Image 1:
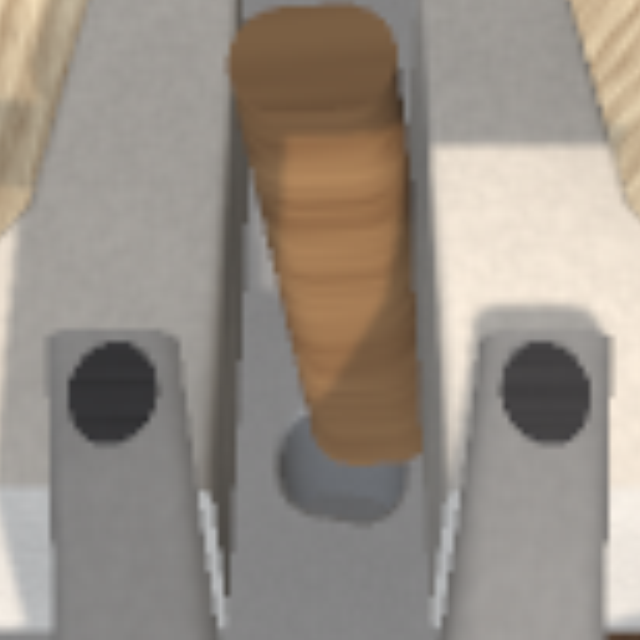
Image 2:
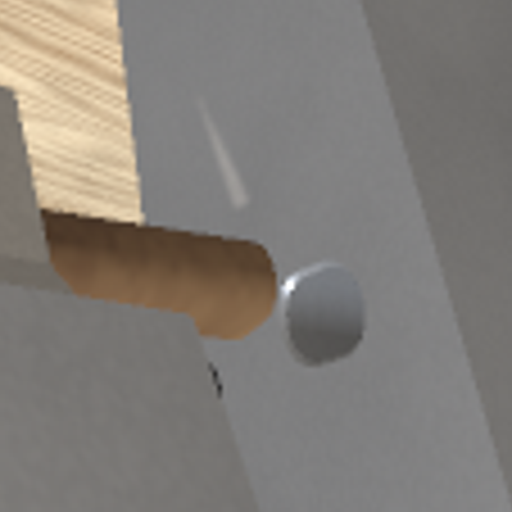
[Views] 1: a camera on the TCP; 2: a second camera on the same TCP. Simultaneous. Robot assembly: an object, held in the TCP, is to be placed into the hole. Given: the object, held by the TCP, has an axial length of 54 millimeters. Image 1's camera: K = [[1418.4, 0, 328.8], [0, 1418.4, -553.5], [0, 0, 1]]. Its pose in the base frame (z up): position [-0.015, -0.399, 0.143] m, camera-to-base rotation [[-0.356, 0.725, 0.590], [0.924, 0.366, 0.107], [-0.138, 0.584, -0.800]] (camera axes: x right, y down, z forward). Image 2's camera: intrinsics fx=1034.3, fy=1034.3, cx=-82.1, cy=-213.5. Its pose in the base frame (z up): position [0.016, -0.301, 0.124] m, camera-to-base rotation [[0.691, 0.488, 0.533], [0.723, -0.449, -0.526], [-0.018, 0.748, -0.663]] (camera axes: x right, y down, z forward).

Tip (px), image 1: [373, 415]
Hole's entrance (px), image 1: [342, 461]
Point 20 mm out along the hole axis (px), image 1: [336, 366]
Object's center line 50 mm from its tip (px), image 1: [317, 89]
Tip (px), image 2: [243, 290]
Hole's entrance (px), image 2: [319, 313]
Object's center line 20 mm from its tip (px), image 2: [53, 263]
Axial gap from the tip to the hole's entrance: 12 mm
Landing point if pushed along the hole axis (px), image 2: [340, 306]
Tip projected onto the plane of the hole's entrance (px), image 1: [375, 468]
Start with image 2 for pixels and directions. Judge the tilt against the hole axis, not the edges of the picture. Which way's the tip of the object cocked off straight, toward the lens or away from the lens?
Toward
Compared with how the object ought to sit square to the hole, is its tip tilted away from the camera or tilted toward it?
Toward it
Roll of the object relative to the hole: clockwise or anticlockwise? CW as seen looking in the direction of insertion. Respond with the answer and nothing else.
Anticlockwise
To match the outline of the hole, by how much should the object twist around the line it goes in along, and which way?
Clockwise, 7.9°.
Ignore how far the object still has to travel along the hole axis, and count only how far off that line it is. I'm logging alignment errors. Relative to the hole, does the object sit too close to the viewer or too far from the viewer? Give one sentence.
It sits too close to the viewer.
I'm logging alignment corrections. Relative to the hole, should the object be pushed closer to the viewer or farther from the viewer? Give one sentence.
It should be pushed farther from the viewer.
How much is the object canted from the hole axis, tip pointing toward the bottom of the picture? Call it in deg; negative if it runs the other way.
-1.0
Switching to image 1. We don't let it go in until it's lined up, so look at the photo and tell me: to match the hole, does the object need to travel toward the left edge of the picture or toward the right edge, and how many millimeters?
Toward the left edge, 3 mm
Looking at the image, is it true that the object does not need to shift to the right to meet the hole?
Yes
